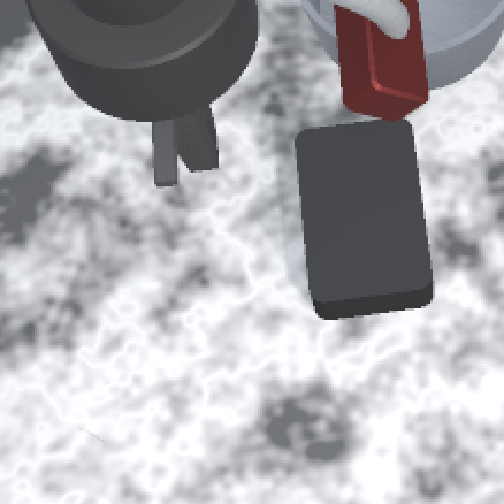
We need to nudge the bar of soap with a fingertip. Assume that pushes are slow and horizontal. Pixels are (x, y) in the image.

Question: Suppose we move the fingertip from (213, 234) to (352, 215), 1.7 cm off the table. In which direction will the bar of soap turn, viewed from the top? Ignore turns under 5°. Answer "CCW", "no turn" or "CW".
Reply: no turn
